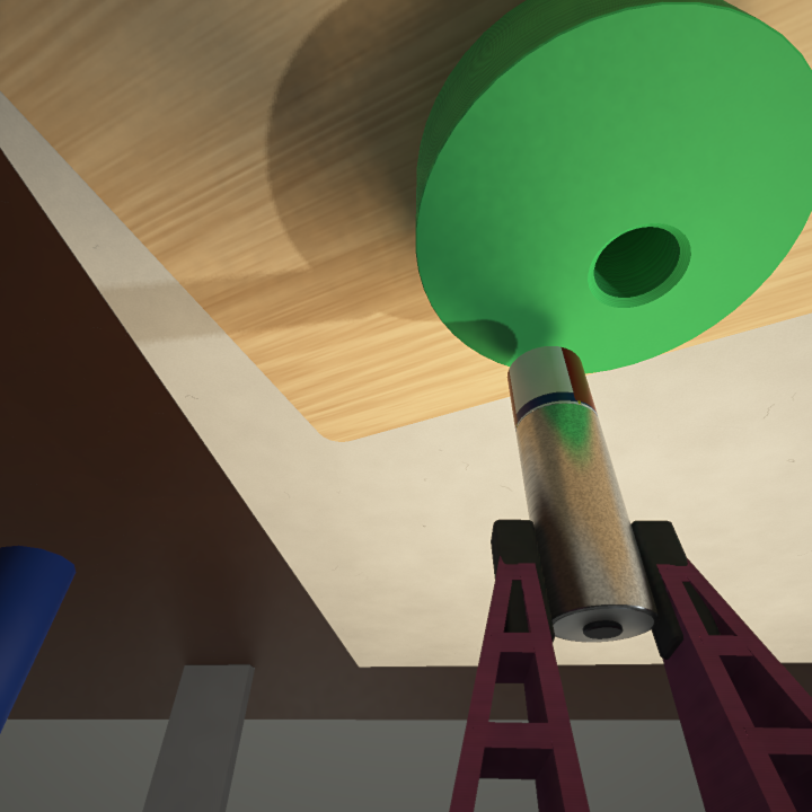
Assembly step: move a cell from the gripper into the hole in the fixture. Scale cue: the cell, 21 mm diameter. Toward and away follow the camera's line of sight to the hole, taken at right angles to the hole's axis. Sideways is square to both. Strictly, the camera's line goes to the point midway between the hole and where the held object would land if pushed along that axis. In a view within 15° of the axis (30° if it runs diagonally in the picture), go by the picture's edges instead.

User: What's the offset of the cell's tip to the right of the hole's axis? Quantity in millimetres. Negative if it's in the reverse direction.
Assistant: -31

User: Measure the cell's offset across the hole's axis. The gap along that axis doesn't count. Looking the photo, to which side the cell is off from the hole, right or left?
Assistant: Left

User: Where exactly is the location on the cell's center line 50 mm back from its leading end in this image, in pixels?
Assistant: (580, 532)

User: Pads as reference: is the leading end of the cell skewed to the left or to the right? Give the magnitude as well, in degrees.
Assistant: 0 degrees

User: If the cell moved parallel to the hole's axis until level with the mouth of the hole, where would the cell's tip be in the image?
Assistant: (537, 342)

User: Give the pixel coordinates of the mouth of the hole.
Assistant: (638, 268)

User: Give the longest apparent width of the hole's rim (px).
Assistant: 93 px

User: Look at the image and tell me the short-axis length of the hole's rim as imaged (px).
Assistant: 63 px

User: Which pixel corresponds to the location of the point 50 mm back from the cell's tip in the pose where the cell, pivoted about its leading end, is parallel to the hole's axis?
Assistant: (580, 532)

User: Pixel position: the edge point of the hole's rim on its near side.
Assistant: (630, 235)

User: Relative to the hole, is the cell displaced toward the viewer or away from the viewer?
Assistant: Away from the viewer

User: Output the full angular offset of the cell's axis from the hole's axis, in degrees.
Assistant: 0 degrees
